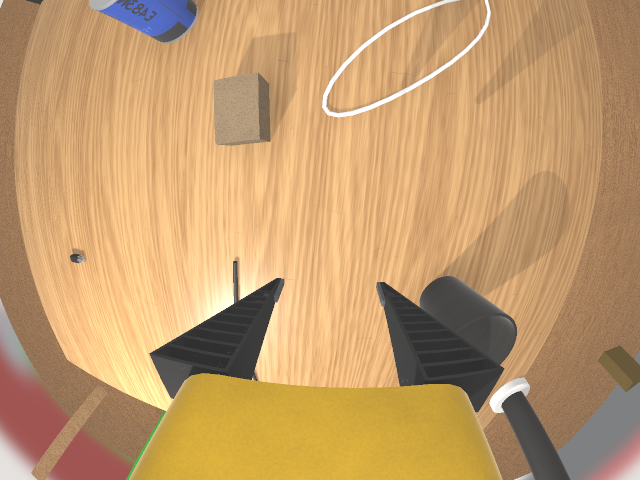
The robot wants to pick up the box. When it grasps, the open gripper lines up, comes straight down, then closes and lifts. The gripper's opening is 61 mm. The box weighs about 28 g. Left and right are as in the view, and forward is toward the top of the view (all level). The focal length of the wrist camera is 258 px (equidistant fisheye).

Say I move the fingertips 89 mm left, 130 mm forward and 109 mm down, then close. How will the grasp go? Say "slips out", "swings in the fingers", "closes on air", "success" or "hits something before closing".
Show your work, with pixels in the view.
Open fingertips: (219, 116) and (274, 111)
Their height above the table: 6 mm
Way in: clear.
The fingers overlap it by 35 mm from their tips.
Width at the pads: 43 mm
Once gripped, the pads press on it head-on.
Weight: about 28 g
Center of mass: (243, 111), 1 mm horizontally from the middle of where it's gripped
The pads can hold that.
Answer: success

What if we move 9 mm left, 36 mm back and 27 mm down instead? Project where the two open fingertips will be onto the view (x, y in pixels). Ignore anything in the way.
(282, 304) and (356, 308)

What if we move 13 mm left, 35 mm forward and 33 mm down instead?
(273, 218) and (355, 220)
